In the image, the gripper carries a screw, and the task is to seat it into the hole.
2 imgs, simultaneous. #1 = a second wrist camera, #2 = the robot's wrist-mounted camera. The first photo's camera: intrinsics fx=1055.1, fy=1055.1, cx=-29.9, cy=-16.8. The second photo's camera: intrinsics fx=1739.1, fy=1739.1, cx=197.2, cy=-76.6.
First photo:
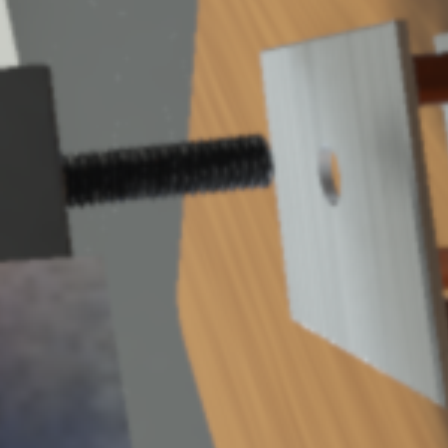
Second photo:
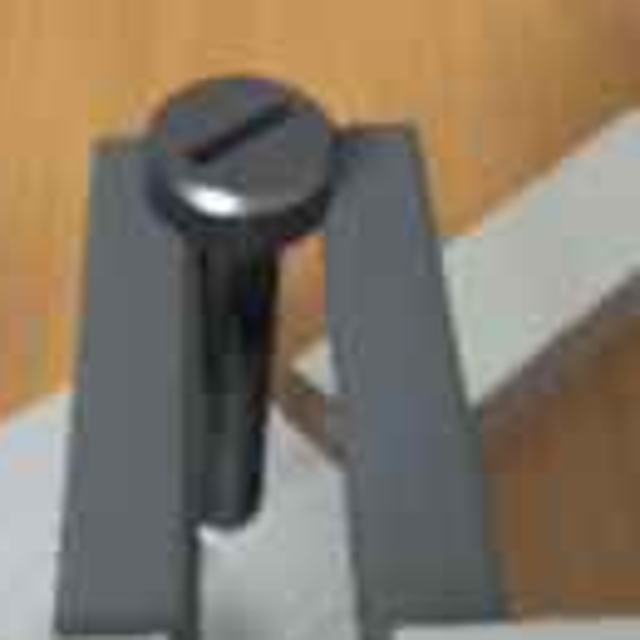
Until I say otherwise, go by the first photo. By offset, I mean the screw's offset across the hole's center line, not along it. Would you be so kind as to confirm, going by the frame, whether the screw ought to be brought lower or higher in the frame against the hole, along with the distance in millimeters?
Lower, 2.0 mm

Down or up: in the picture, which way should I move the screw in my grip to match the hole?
down

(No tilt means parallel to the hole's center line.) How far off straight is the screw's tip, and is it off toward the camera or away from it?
5°, away from the camera

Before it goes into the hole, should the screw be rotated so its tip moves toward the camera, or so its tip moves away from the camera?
It should be rotated so its tip moves toward the camera.

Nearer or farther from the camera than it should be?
nearer

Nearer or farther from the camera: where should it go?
farther

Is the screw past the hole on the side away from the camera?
No
